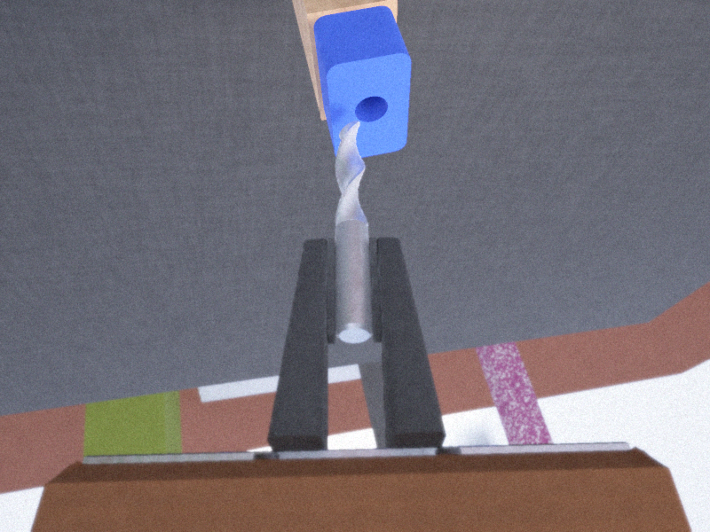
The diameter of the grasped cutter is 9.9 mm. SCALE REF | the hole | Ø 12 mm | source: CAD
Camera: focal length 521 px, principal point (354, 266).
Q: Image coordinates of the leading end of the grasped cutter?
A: (349, 129)
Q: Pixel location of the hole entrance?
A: (371, 109)
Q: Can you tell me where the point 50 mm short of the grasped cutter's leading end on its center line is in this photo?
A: (352, 243)
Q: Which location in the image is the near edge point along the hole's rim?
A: (368, 97)
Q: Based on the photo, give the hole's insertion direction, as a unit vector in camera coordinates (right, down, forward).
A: [-0.21, -0.85, 0.49]
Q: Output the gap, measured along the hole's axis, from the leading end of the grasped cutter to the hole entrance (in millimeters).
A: 7.7 mm
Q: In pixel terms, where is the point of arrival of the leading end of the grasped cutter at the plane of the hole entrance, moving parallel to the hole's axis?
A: (344, 113)
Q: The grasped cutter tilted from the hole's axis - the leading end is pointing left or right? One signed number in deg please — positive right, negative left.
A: 9
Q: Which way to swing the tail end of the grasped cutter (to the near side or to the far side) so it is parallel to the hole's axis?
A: Far side
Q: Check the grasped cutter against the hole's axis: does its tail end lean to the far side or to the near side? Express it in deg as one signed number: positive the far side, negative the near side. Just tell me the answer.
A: -8
